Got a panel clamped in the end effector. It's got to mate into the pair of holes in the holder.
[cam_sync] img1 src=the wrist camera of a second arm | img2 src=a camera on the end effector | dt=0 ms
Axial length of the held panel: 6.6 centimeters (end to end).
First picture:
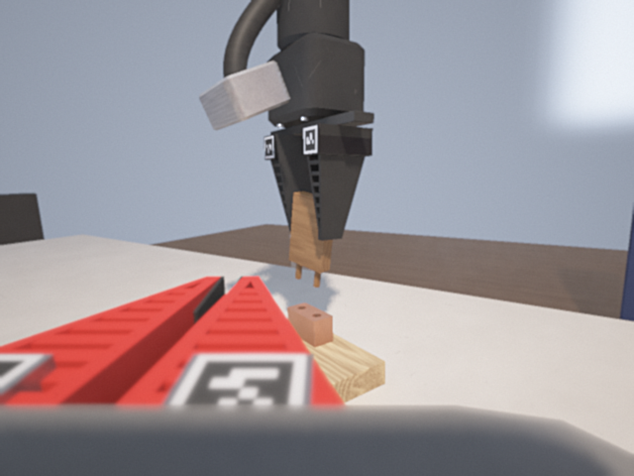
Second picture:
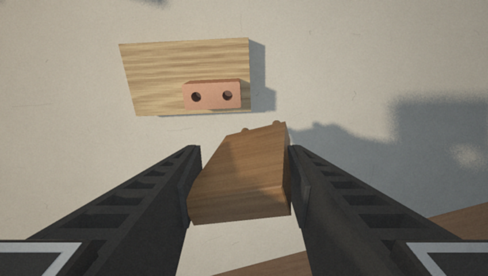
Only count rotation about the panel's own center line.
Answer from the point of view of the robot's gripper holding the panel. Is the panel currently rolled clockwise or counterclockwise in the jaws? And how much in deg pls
18 degrees counterclockwise
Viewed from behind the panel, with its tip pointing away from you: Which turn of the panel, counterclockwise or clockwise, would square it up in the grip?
clockwise
